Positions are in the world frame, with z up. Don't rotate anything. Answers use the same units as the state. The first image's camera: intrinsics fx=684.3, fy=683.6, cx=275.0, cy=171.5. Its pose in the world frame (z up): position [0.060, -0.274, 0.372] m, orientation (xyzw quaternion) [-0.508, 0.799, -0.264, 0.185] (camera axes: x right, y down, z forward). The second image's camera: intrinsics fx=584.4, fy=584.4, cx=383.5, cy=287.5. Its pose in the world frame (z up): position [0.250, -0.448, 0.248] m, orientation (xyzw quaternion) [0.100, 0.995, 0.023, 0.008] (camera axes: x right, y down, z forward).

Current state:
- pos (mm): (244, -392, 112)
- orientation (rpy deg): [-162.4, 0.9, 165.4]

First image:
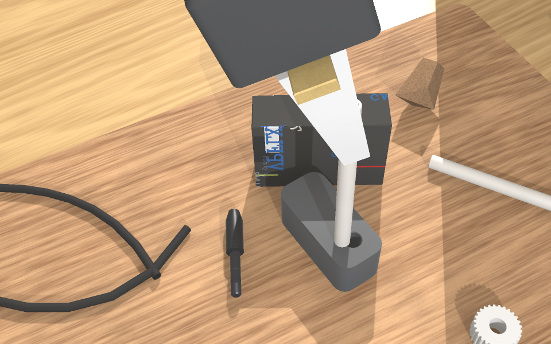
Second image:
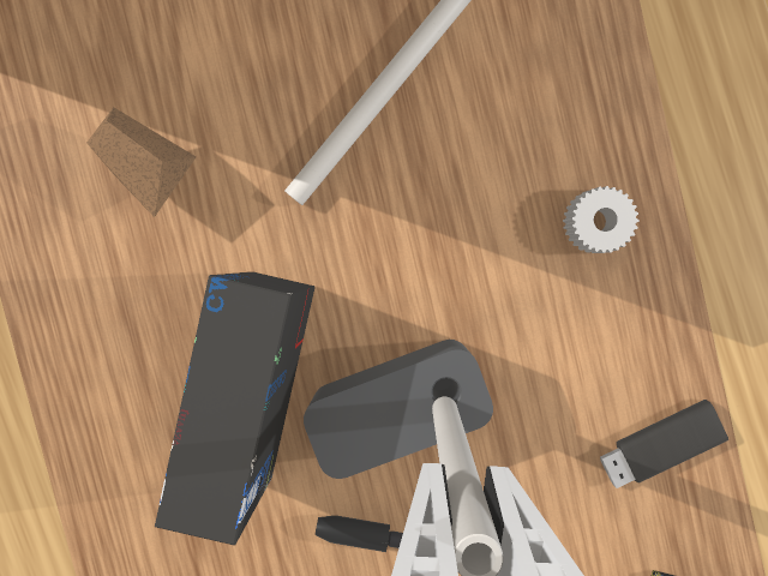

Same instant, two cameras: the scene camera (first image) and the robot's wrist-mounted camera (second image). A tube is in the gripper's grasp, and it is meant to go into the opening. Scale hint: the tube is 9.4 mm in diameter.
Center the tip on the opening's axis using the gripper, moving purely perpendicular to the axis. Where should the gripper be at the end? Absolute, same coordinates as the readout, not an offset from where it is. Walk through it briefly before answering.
Now at (244, -392, 112)
Move by (-2, -6, 0)
x: 244 - 2 = 242
y: -392 - 6 = -398
z: 112 + 0 = 112
Answer: (242, -398, 112)
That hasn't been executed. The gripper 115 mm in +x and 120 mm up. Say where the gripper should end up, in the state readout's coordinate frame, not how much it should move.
(359, -392, 232)
